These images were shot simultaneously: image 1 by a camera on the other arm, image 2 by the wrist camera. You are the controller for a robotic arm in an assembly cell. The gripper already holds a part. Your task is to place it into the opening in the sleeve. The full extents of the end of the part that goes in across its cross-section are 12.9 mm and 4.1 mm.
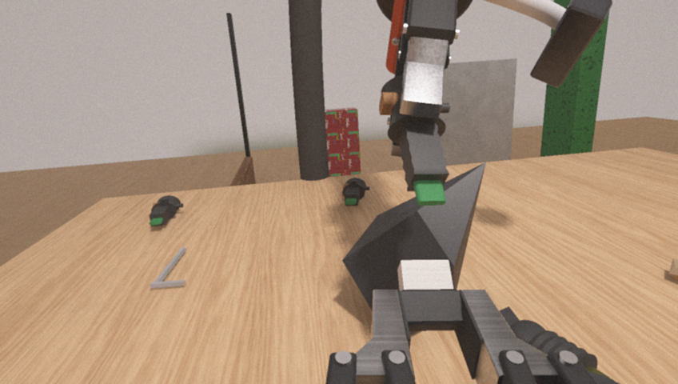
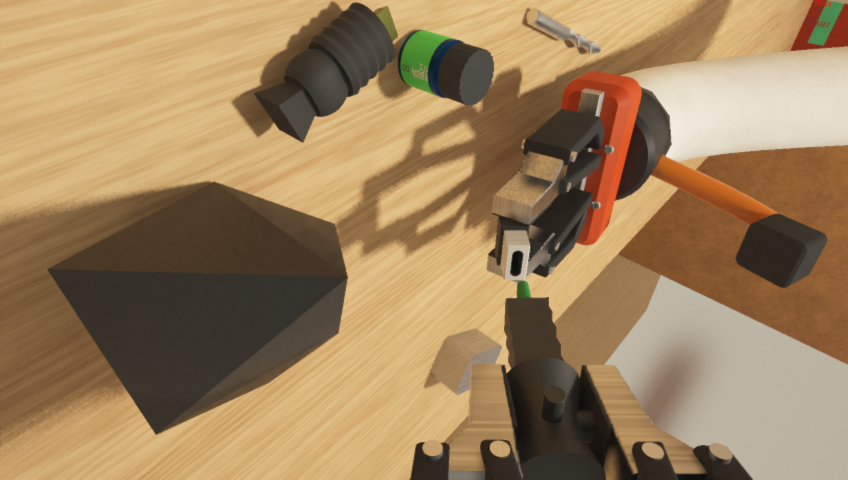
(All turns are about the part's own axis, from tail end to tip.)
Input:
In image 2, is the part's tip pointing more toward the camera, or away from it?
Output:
away

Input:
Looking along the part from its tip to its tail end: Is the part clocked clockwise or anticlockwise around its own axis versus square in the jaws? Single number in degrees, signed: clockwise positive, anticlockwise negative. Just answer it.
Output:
+4

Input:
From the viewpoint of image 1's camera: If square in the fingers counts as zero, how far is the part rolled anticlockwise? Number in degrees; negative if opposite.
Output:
-4
